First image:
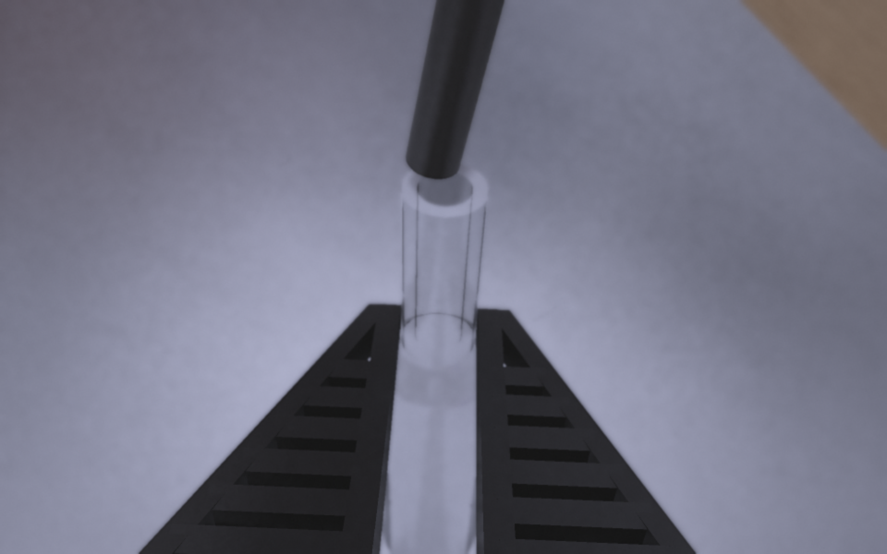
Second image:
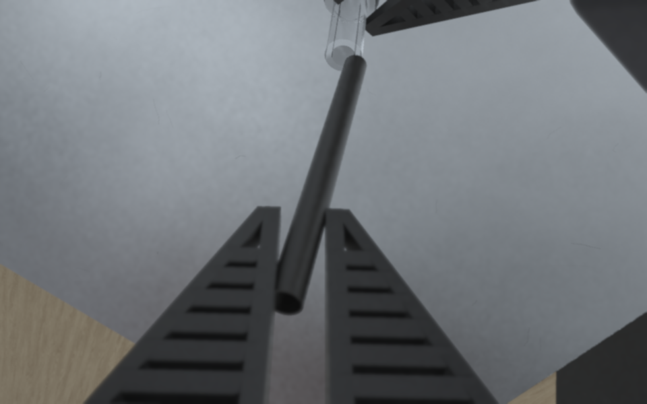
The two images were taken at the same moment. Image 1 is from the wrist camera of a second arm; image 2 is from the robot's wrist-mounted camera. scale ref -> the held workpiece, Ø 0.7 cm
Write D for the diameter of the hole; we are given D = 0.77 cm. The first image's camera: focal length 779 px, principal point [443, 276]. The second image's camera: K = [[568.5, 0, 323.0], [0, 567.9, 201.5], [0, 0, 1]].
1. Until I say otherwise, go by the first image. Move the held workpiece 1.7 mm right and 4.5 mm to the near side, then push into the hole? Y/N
No. That move goes the wrong way. Tilt the held workpiece's tail end 8.9° left and 3.3° to the far side, pivoting on its leading end. Move the held workpiece 1.7 mm right and 4.5 mm to the far side. Then slide it straight in.
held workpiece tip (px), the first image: [432, 160]
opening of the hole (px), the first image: [444, 188]
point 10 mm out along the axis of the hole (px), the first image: [447, 125]
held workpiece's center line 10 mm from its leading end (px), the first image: [448, 93]
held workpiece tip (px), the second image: [355, 65]
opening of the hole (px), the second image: [343, 55]
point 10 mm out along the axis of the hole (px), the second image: [340, 74]
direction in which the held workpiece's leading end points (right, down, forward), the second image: [0.18, -0.64, 0.75]
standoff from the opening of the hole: 7.9 mm
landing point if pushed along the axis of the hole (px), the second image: [357, 50]
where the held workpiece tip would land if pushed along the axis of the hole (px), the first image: [431, 209]

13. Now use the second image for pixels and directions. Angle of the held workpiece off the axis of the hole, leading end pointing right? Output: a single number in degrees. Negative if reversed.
+5.0

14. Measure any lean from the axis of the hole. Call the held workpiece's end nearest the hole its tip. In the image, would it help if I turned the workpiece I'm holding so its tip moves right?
No

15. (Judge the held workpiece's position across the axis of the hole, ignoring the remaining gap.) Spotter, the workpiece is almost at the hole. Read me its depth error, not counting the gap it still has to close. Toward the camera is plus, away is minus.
+2.5 mm

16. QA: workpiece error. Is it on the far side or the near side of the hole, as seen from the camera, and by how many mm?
Near side, 2.5 mm
